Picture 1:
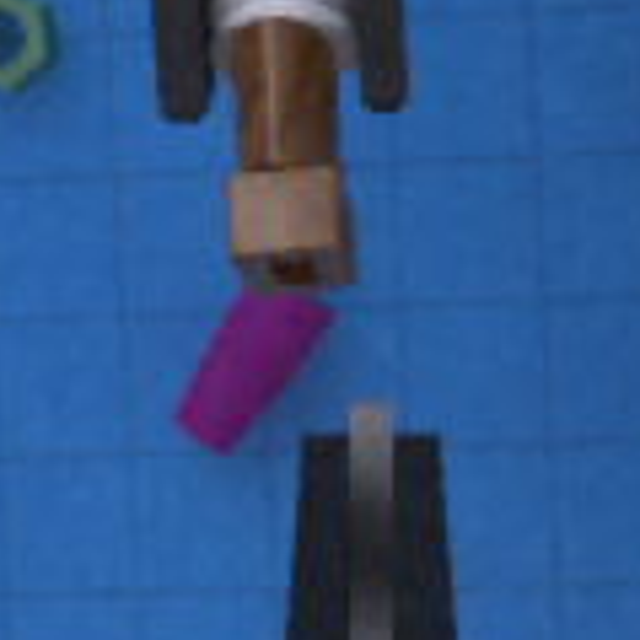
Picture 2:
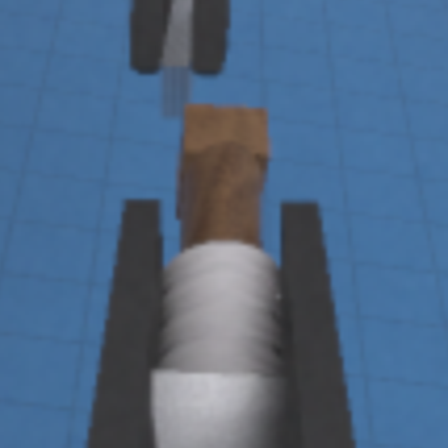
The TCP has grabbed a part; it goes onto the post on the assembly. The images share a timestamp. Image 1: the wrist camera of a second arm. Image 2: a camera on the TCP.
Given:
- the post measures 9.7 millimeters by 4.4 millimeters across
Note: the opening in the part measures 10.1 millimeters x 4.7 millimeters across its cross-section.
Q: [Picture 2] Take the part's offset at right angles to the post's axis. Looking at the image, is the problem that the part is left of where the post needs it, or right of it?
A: It's right of it.
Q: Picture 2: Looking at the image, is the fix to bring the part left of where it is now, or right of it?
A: The fix is to bring it left.
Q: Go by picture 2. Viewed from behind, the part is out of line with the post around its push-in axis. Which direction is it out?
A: Clockwise
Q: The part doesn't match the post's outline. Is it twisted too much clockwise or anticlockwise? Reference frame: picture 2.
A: clockwise
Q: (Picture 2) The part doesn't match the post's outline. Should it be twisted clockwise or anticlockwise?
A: anticlockwise
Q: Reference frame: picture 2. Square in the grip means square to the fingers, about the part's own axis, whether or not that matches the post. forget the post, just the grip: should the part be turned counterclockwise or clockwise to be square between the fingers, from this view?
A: counterclockwise
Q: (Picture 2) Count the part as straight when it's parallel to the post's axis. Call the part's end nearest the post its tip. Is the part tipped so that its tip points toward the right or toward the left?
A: Its tip points toward the left.
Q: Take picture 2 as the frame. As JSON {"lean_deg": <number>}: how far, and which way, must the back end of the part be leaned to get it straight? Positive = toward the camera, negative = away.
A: {"lean_deg": 19}
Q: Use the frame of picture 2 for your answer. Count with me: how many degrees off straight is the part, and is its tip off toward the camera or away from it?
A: 19 degrees, toward the camera.
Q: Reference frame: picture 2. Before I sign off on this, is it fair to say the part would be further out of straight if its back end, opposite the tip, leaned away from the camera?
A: Yes
